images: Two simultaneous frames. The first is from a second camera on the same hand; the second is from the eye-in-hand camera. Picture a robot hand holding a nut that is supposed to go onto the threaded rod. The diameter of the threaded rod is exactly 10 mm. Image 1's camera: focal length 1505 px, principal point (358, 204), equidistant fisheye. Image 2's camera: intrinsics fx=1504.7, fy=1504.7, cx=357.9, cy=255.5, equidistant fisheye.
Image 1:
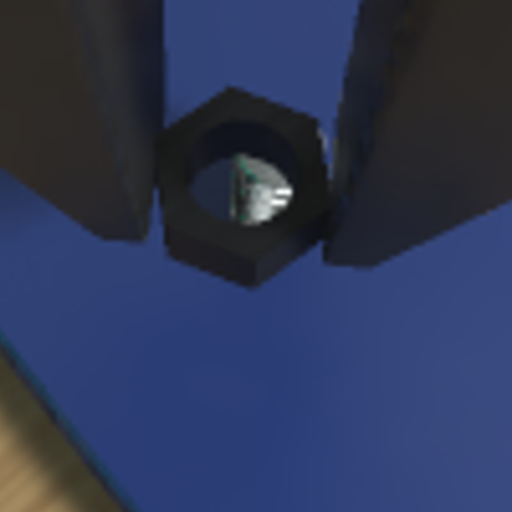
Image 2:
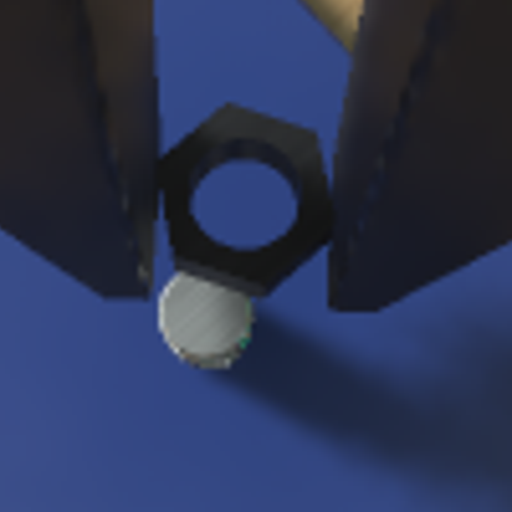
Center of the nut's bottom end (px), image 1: (240, 205)
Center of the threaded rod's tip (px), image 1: (281, 146)
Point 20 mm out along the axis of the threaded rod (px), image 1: (294, 47)
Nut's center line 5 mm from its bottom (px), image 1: (241, 185)
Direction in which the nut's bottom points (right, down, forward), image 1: [-0.10, 0.39, 0.91]
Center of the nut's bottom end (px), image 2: (244, 212)
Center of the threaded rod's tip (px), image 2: (205, 311)
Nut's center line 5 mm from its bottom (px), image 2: (244, 201)
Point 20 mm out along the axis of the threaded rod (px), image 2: (201, 287)
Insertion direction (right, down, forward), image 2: [-0.08, 0.14, 0.99]
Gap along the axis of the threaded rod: 5 mm
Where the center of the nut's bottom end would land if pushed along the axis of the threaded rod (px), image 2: (243, 219)
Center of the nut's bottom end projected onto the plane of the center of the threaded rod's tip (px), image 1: (238, 225)
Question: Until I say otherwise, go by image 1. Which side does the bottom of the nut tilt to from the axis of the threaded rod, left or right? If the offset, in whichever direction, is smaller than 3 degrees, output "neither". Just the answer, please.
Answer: neither
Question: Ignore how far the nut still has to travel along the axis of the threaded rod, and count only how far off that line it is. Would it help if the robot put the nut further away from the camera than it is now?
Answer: Yes
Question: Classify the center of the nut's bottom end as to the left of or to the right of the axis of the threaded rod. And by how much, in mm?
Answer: 4 mm left
